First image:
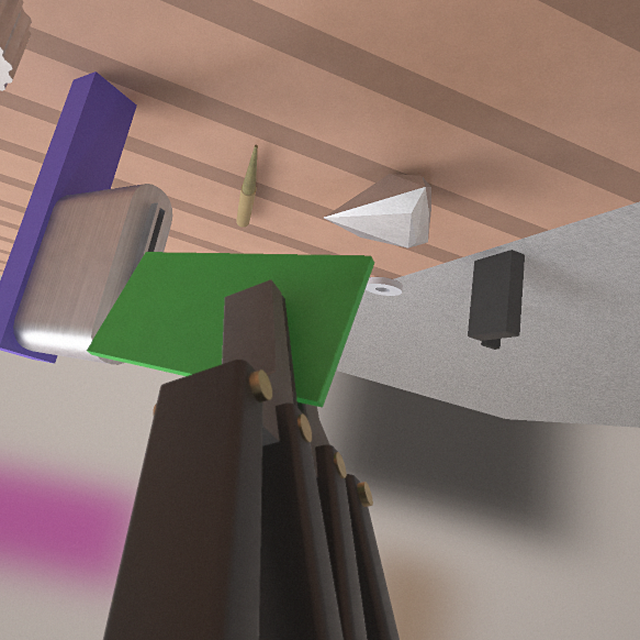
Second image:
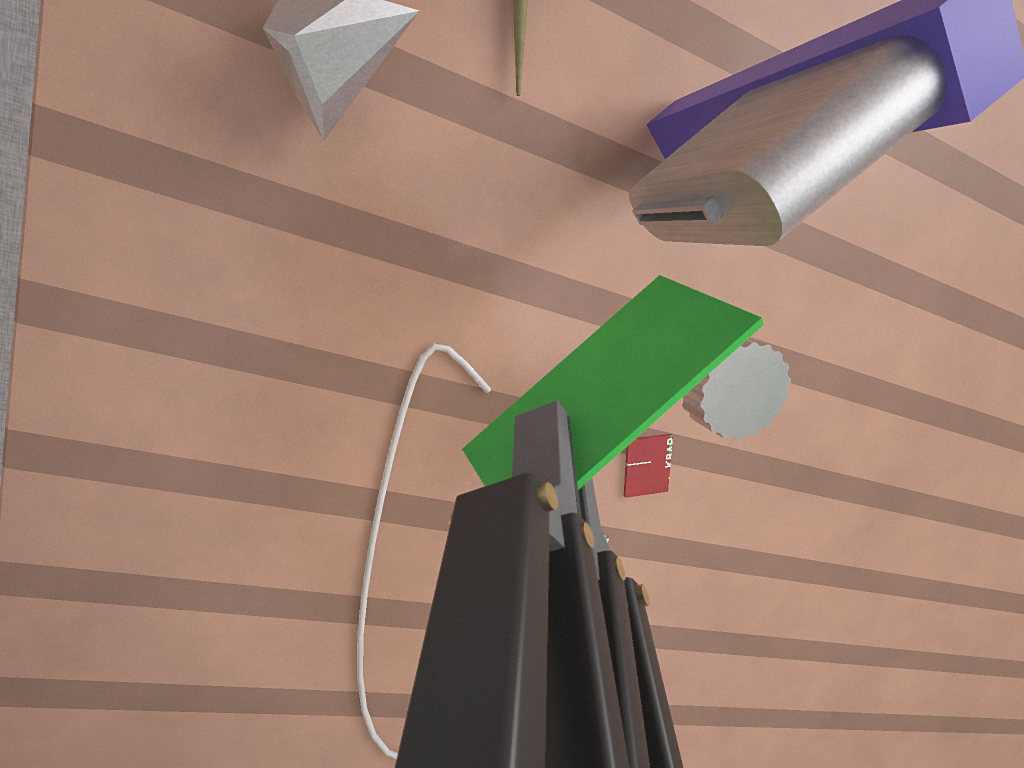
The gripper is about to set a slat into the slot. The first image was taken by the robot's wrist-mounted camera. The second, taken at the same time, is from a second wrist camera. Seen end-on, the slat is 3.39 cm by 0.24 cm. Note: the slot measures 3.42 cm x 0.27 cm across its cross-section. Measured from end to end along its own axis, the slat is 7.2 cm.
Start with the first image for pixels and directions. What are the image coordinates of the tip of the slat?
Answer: (119, 301)
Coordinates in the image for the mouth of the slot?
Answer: (149, 256)
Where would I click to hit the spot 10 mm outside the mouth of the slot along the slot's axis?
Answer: (171, 255)
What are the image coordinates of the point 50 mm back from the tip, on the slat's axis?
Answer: (260, 316)
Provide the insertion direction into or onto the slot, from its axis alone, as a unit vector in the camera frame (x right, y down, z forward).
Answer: [-0.77, 0.01, 0.63]
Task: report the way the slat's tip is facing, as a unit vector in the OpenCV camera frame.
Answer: [-0.75, -0.02, 0.66]
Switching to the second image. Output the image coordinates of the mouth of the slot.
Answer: (667, 216)
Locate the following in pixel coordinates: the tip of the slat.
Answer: (706, 296)
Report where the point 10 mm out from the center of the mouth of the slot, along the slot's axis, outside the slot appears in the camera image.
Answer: (638, 240)
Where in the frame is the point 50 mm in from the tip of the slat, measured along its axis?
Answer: (554, 431)
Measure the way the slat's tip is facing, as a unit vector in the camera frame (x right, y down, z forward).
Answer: [0.75, -0.66, 0.02]
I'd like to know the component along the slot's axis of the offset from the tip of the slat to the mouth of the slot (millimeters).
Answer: 11 mm
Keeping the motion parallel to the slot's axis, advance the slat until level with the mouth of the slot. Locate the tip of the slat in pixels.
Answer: (741, 268)
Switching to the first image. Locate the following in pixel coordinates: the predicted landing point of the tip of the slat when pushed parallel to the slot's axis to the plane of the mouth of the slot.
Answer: (95, 299)
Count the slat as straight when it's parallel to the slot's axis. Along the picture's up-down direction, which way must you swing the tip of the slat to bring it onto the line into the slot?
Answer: Downward
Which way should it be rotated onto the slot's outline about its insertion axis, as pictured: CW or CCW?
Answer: CCW
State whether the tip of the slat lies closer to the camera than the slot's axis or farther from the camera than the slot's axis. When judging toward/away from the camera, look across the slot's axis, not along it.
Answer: Closer
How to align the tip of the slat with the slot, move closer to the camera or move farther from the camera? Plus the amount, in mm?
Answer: Farther, 22 mm
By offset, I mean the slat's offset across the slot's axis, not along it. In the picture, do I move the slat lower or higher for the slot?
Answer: Move it higher in the picture.
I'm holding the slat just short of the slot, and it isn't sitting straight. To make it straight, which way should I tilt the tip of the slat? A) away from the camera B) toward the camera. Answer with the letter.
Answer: B
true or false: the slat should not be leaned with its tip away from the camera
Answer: true
